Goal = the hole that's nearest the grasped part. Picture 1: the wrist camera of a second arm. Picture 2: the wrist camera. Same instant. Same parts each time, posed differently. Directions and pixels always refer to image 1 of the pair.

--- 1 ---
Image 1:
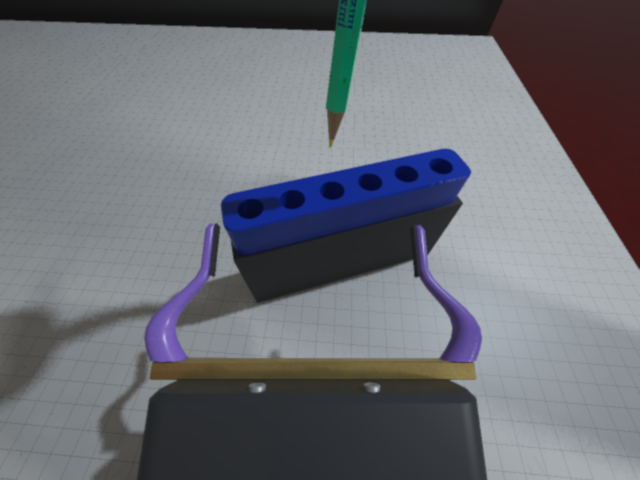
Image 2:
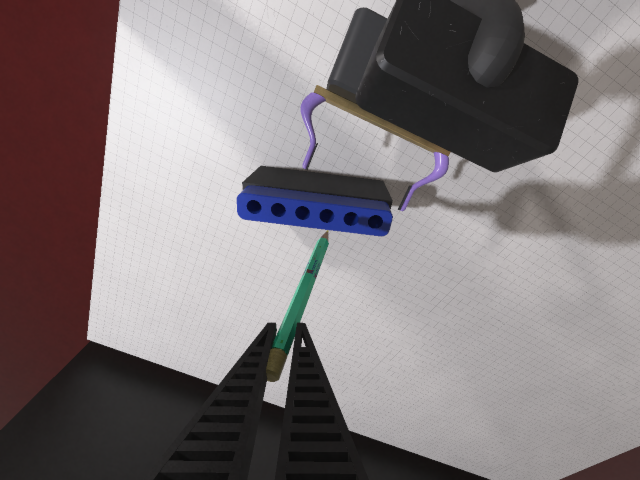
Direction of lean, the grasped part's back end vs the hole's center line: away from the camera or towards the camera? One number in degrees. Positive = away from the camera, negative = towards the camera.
+10
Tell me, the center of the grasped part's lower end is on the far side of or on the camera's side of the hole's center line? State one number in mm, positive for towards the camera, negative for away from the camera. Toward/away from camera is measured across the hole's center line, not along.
+1.0
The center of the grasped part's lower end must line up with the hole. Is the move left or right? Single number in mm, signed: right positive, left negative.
+2.0
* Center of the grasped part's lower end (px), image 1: [330, 147]
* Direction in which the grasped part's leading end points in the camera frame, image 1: [-0.12, 0.67, 0.74]
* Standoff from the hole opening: 28.8 mm

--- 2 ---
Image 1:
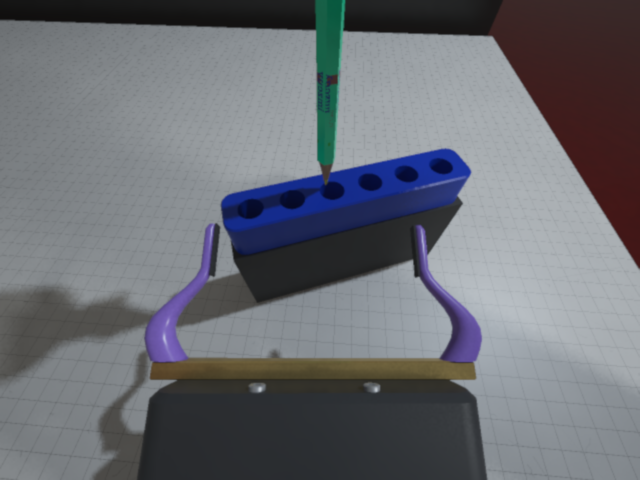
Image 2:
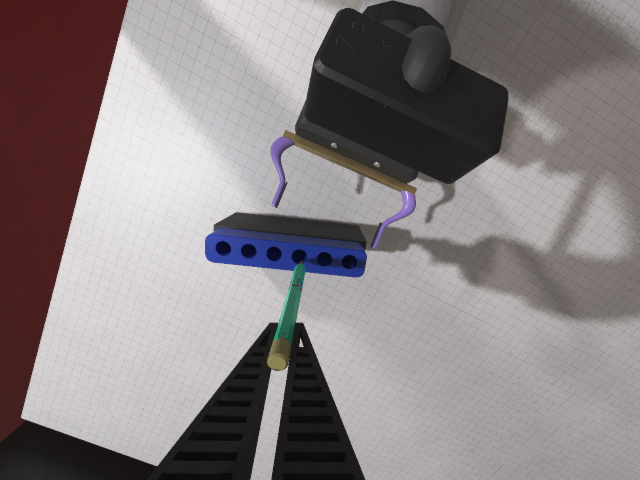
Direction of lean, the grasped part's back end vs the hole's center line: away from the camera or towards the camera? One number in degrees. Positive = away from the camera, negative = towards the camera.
0
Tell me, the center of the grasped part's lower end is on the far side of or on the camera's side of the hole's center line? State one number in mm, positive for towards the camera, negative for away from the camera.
-1.9
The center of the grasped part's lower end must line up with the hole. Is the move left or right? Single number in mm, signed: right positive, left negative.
+3.6
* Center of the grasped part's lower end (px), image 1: [325, 184]
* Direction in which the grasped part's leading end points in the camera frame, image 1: [0.00, 0.54, 0.84]
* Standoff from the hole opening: 2.6 mm
